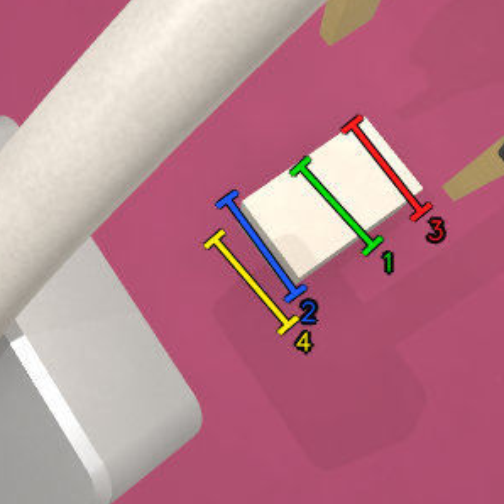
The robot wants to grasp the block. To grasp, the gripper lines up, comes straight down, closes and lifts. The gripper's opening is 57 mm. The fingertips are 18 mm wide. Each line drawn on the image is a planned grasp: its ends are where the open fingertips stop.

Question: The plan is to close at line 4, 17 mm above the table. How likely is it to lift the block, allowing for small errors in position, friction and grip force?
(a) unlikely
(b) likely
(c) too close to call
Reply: a
